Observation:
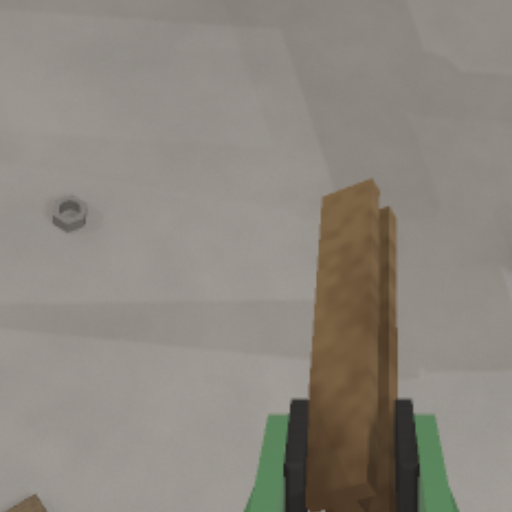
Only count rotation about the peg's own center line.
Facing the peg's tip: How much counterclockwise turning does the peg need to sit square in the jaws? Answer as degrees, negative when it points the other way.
26.4
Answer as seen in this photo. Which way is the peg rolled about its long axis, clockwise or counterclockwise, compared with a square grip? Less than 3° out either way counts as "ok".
Counterclockwise
